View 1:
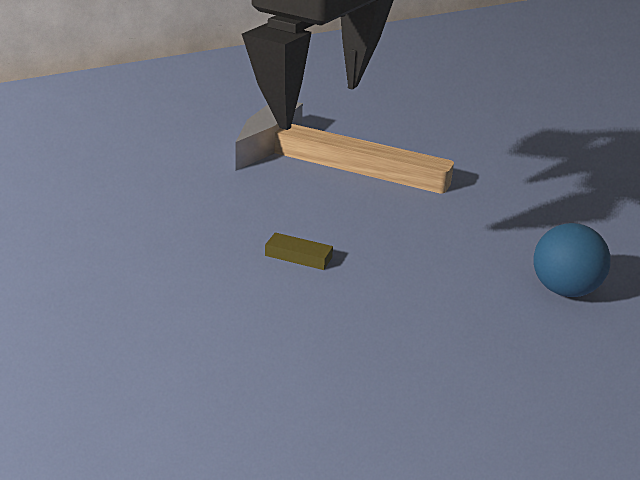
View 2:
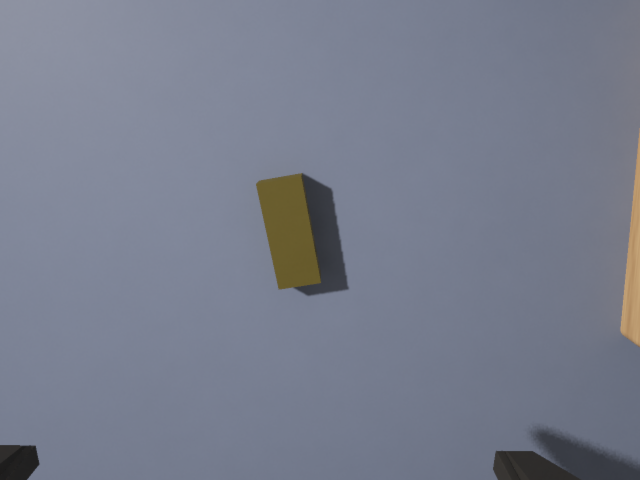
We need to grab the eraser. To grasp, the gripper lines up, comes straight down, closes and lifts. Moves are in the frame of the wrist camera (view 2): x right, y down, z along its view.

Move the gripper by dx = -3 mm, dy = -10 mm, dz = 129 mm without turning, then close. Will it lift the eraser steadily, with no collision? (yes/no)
no

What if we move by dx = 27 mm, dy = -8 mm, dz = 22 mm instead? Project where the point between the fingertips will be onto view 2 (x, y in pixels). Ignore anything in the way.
(388, 378)

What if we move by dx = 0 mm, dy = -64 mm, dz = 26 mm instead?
(278, 152)

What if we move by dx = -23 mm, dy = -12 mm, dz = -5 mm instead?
(137, 403)
